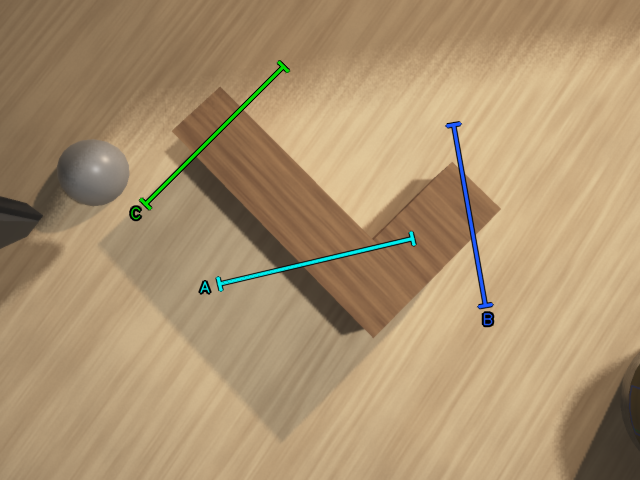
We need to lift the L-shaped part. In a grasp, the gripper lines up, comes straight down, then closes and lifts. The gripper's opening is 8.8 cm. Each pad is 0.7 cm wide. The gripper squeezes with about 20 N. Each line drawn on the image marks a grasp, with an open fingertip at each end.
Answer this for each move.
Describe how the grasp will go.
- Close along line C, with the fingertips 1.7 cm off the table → It's held firmly, and lifts cleanly.
